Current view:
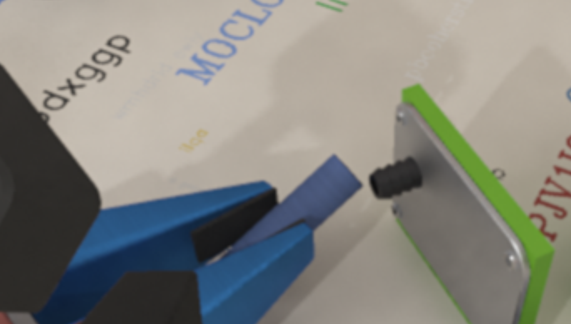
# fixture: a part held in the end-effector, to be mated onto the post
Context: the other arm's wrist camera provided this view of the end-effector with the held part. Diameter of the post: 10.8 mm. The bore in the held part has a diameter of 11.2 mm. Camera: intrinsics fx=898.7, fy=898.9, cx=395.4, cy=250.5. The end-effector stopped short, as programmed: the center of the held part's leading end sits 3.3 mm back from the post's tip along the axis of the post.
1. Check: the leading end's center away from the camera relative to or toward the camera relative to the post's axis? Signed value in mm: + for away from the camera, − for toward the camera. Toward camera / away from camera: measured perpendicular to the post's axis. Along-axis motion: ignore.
7.7
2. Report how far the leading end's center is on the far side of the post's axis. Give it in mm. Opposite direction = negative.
7.7
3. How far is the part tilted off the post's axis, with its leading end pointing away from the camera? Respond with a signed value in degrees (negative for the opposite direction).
-19
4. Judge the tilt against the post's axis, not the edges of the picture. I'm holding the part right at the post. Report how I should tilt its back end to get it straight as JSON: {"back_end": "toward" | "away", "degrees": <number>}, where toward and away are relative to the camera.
{"back_end": "toward", "degrees": 19}
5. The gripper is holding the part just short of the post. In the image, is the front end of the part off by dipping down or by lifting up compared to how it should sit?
up
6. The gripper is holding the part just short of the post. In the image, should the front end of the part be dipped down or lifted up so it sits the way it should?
down
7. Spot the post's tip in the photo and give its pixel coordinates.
(374, 187)
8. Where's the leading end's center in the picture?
(349, 169)
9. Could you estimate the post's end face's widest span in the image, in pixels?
27 px
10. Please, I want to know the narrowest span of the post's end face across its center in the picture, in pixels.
9 px
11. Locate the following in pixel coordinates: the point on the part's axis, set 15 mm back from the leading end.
(313, 201)
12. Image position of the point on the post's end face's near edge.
(378, 185)
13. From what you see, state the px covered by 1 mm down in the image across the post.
3.3
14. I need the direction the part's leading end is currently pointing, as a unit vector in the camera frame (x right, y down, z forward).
[0.74, -0.67, -0.05]
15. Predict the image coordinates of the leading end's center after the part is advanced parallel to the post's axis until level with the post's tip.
(358, 165)
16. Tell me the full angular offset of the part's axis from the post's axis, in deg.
29 deg
